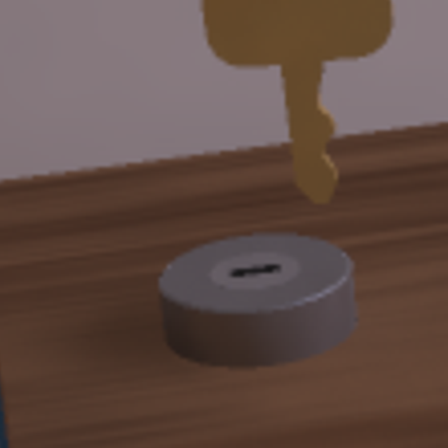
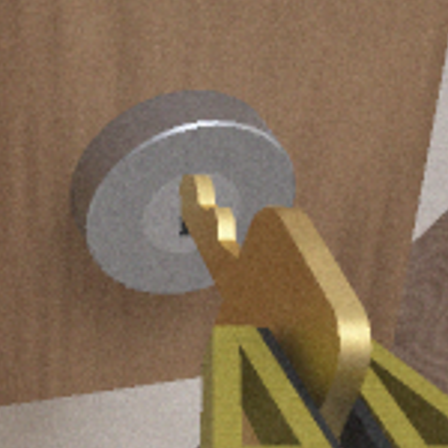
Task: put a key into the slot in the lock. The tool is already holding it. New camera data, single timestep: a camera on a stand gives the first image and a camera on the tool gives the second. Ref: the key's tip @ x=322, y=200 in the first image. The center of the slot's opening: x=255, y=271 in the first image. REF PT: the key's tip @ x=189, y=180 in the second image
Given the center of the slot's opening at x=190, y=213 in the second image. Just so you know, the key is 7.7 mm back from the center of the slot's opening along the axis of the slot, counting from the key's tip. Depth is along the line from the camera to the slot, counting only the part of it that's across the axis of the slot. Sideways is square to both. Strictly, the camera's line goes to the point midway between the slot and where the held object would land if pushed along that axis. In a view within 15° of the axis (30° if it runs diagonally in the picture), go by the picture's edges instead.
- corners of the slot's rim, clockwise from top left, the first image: x=228, y=270, x=279, y=264, x=281, y=271, x=230, y=277
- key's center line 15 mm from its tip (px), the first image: x=309, y=97
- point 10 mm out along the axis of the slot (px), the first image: x=248, y=203
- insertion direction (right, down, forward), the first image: [0.07, 0.91, 0.41]
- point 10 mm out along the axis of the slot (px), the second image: x=217, y=256
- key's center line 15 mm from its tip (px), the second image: x=227, y=253
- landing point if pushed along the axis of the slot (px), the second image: x=169, y=148
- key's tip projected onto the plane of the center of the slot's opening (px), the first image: x=327, y=251

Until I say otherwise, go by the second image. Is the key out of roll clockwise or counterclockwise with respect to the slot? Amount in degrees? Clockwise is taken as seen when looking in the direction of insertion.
11° clockwise

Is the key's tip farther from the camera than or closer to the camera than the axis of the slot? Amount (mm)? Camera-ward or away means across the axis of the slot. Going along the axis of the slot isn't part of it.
11 mm closer

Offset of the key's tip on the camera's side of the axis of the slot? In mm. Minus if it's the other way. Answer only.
11

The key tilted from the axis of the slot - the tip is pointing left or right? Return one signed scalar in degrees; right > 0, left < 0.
2

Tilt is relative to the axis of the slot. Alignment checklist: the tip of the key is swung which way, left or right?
right
